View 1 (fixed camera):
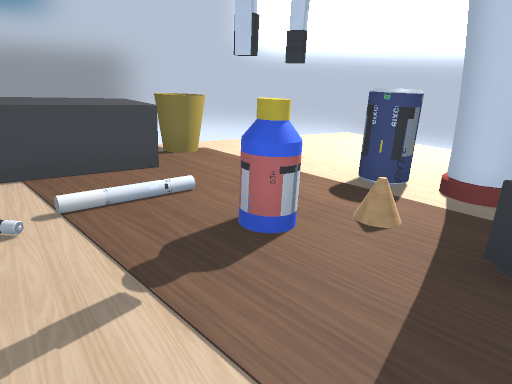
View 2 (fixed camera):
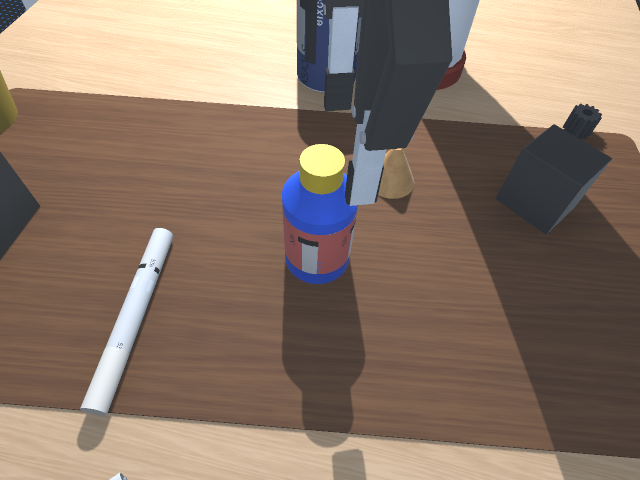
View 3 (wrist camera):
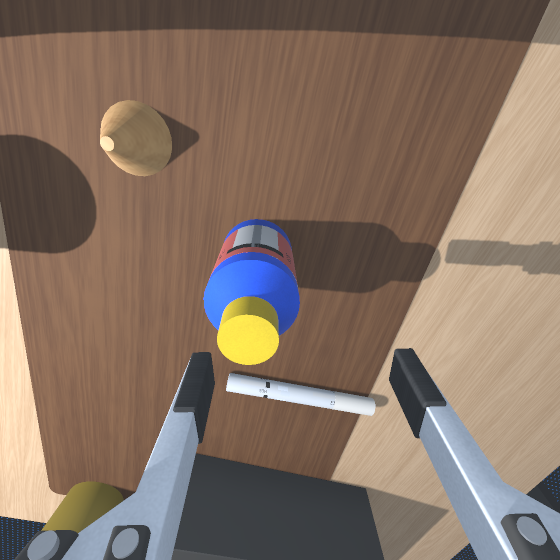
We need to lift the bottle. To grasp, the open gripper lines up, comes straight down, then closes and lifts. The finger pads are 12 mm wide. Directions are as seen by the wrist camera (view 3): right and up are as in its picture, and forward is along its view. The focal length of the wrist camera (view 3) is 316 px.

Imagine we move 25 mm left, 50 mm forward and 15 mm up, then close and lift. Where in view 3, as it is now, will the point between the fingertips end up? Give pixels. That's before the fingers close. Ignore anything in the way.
[246, 311]

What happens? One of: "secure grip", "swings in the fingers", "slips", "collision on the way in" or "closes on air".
secure grip
